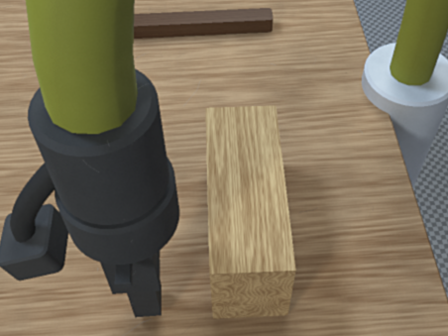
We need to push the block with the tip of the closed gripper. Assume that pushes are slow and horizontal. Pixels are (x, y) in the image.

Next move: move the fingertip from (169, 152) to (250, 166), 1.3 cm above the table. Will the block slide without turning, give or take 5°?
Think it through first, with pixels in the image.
In the image, it goes mostly right.
The center of mass is at (245, 208). Projected to the push's height, it's at (245, 224).
The push's line passes above the center of mass.
Pushing right, above the center of mass, turns it clockwise.
Answer: No
